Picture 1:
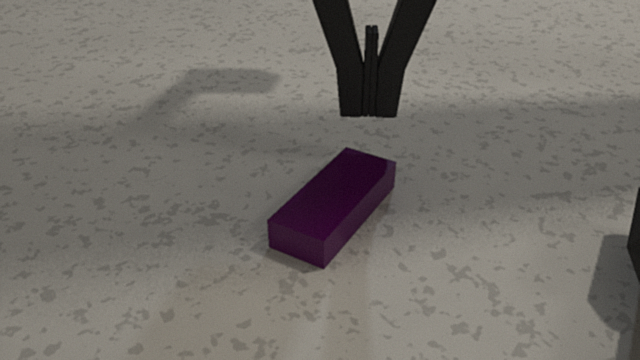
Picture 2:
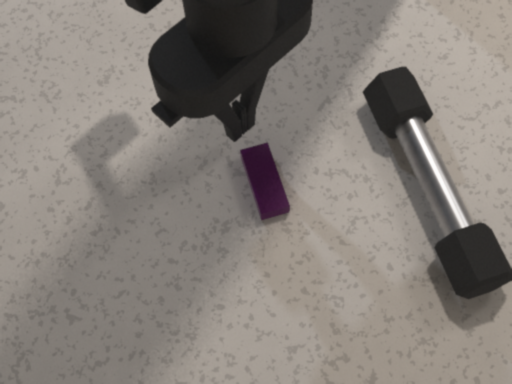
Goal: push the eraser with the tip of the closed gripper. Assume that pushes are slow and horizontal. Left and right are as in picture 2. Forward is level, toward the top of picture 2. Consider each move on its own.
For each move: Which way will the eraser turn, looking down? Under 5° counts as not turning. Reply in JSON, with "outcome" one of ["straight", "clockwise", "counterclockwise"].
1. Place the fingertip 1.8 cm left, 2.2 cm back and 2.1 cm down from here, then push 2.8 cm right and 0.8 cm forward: {"outcome": "clockwise"}
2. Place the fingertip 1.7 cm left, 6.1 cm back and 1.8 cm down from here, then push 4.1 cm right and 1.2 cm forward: {"outcome": "counterclockwise"}
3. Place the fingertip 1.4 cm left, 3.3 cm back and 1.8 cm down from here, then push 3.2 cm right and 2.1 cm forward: {"outcome": "clockwise"}
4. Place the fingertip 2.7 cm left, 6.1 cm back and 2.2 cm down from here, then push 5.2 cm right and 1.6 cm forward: {"outcome": "counterclockwise"}
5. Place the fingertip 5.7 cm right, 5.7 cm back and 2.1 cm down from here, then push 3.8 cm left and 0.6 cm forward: {"outcome": "clockwise"}
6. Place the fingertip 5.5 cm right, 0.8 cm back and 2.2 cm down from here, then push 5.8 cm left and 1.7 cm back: {"outcome": "counterclockwise"}
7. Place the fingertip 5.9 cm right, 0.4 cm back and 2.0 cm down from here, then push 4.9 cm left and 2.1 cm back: {"outcome": "counterclockwise"}
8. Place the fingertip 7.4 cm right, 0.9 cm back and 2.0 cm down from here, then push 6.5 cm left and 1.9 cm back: {"outcome": "counterclockwise"}
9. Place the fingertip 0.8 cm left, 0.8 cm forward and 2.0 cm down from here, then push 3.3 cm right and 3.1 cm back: {"outcome": "clockwise"}
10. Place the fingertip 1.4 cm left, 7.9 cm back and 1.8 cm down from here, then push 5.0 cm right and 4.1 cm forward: {"outcome": "counterclockwise"}
